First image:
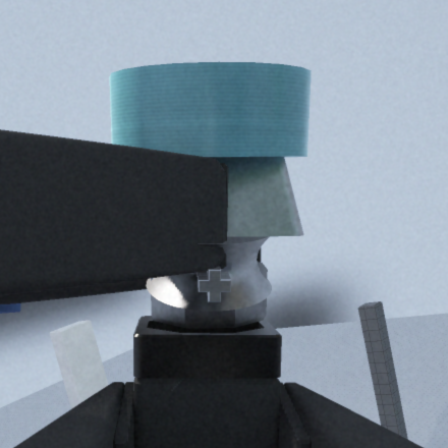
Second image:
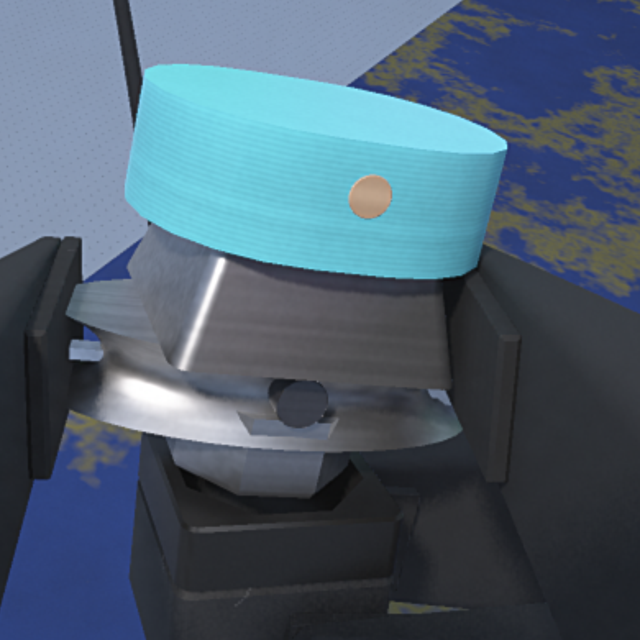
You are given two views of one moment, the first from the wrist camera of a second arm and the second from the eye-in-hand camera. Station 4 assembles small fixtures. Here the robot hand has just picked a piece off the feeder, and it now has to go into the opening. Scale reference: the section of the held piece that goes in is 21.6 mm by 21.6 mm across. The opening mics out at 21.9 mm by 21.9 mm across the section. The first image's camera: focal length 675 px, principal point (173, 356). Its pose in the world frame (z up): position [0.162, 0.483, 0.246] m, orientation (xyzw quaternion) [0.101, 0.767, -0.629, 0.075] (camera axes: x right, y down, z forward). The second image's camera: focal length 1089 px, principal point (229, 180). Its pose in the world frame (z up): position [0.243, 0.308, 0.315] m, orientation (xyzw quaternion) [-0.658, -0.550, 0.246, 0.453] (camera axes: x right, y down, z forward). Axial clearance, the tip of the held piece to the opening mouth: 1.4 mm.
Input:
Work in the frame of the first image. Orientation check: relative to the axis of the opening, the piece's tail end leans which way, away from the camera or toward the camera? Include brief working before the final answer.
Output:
Leading end at (207, 315)
30 mm back along its center line: (208, 154)
If it were straight, that would be at (209, 155)
The difference has a component of 1.5 px toward the camera
At about 0.56 px/mm, that's 1.5 / 0.56 = 2.7 mm
Its tail end leans asin(2.7 / 30) = 5° that way, so its leading end points away from the camera
=> Toward

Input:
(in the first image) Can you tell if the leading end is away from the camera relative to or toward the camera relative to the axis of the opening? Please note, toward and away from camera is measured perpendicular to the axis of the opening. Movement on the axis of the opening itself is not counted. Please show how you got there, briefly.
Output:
The first image: leading end at (207, 315), opening at (204, 324)
The second image: leading end at (250, 449), opening at (266, 462)
Let g be the gap along the axis, d the offset away from the first image's camera, and s the offset to the right in the first image
s ≈ 0.6 mm
In the first image it looks 1.7 mm out along the axis: 0.99 g + 0.14 d = 1.7
In the second image it looks -2.0 mm across the axis (right is positive): -0.96 d - 0.29 s = -2.0
Solving: g = 1.4 mm, d = 1.9 mm
=> Away

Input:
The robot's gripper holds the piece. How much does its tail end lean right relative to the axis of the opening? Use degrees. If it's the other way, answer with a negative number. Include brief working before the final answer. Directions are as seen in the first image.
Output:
Leading end at (207, 315)
30 mm back along its center line: (208, 154)
If it were straight, that would be at (209, 155)
The difference has a component of 1.2 px left
At about 5.43 px/mm, that's 1.2 / 5.43 = 0.2 mm
Its tail end leans asin(0.2 / 30) = 0° that way
=> 0

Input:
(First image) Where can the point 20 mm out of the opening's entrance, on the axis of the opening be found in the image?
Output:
(205, 218)

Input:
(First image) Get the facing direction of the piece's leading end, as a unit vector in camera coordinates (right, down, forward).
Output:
[0.01, 0.96, 0.28]

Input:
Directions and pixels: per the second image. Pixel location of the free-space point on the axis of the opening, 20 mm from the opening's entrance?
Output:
(285, 308)

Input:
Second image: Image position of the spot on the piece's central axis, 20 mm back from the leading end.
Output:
(284, 296)

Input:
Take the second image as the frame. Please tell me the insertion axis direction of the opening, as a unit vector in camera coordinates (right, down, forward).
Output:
[-0.10, 0.96, 0.25]

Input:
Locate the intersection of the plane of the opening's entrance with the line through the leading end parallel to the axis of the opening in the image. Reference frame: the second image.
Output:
(249, 460)

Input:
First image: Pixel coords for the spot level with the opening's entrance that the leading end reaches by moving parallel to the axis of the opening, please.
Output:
(207, 322)
